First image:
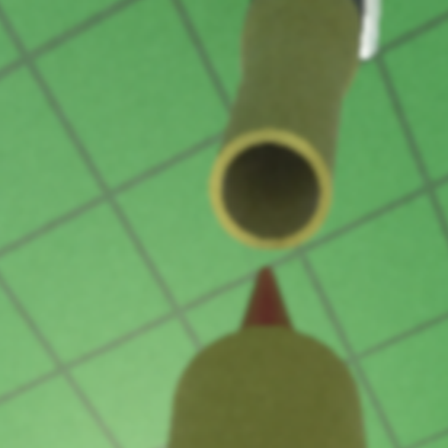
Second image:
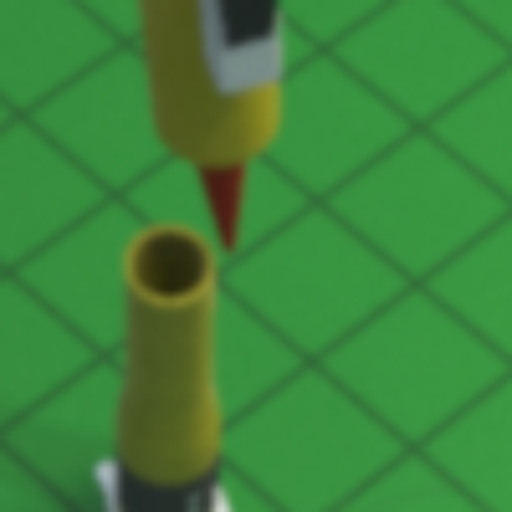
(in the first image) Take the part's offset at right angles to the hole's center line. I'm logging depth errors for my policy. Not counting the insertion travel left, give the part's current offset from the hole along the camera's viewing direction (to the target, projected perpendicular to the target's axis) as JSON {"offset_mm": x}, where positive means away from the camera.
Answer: {"offset_mm": 10.3}
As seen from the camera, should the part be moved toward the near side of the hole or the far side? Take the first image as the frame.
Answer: near
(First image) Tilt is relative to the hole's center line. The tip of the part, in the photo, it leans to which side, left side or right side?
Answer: left
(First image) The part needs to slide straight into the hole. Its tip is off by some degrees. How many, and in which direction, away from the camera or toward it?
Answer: 4 degrees, away from the camera.
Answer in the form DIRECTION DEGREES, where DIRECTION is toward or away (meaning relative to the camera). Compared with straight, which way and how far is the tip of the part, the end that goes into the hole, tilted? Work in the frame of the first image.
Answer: away 4
